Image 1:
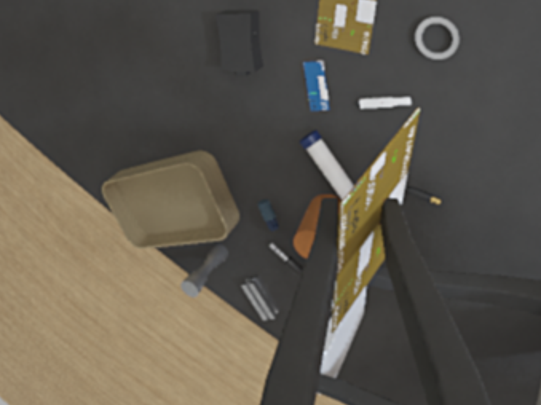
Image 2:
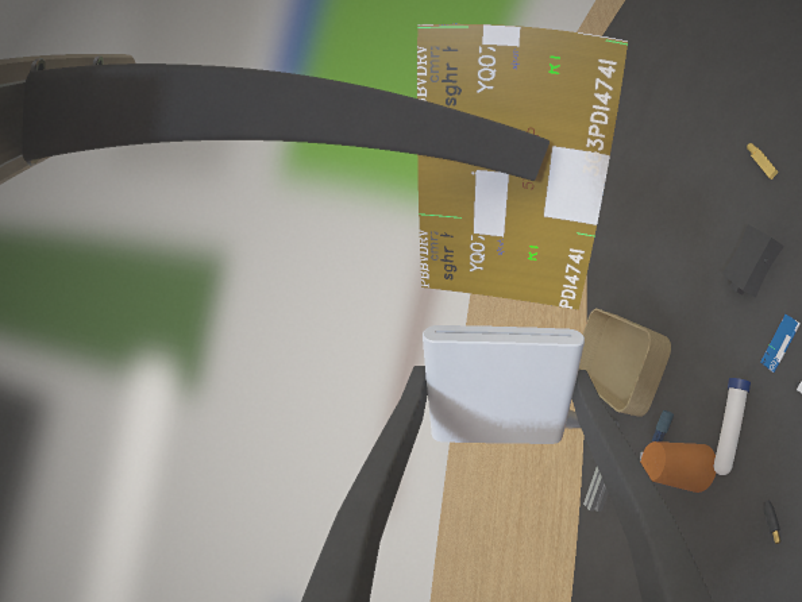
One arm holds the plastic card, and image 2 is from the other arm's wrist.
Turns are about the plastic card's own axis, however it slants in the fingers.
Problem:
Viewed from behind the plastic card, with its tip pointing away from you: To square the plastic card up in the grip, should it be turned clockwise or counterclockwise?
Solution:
counterclockwise
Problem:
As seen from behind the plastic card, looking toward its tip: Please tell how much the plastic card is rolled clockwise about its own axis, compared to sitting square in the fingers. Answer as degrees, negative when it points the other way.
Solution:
32
